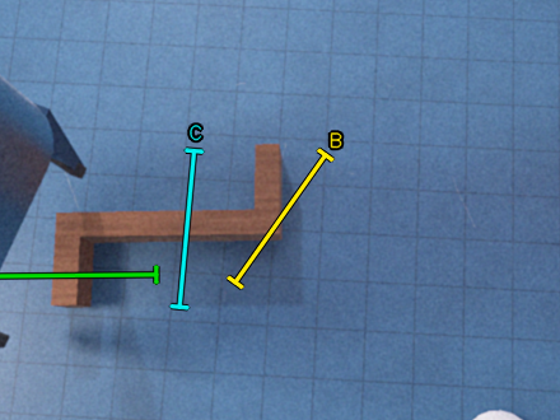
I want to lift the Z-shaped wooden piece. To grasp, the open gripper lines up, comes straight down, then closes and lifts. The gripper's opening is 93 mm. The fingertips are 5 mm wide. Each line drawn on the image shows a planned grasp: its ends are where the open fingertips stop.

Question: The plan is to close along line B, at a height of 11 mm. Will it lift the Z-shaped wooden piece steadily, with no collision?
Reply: No
